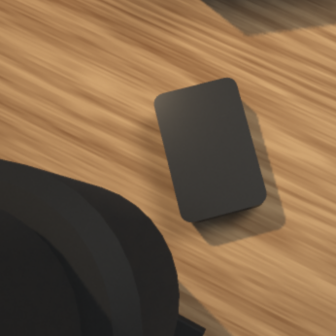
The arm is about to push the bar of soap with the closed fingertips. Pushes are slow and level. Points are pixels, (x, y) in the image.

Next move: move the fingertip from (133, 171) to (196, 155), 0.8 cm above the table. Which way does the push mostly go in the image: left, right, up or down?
right

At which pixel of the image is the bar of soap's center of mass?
(211, 152)

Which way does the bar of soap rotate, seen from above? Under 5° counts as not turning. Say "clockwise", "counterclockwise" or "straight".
straight
